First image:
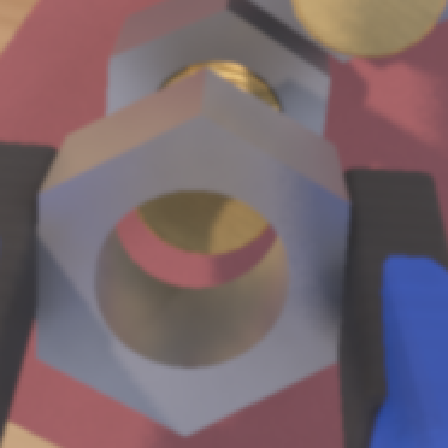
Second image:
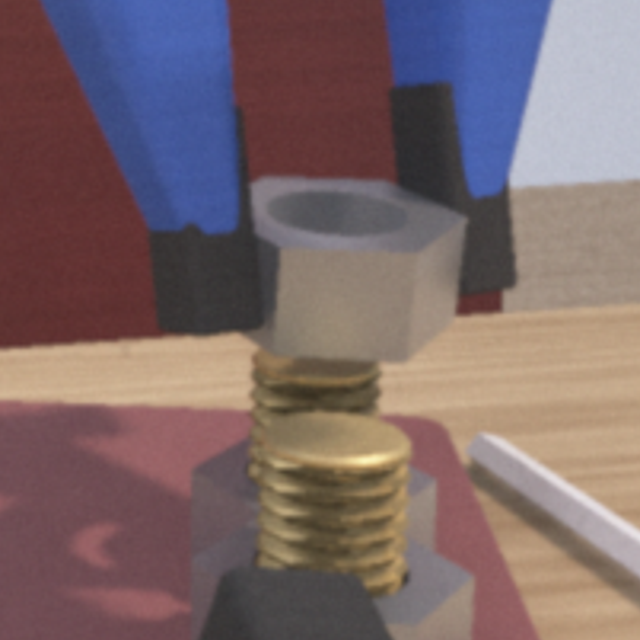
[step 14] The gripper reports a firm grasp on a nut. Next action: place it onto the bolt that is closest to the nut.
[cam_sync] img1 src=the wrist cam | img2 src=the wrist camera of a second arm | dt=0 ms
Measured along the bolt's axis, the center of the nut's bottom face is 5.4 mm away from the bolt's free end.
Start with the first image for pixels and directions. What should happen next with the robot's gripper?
Tilt the nut's rear end 7° further from the camera, pivoting on its leading end. Move the nut 1.4 mm further from the camera. Then push it straight on.
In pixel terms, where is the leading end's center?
(199, 210)
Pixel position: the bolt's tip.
(206, 194)
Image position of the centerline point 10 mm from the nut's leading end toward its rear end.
(194, 260)
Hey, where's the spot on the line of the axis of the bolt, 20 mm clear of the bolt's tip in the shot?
(189, 320)
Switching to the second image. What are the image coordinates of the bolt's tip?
(315, 357)
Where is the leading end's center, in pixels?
(326, 317)
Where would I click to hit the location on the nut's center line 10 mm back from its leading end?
(333, 240)
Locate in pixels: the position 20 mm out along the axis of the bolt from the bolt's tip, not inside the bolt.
(320, 198)
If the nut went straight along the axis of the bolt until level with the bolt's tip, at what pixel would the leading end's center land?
(325, 359)
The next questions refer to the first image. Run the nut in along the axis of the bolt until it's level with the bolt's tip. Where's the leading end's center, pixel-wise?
(203, 182)
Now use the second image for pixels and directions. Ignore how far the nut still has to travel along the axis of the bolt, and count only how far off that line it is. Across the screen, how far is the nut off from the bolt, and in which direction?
1.1 mm to the right
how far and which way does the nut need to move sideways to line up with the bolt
1.1 mm left
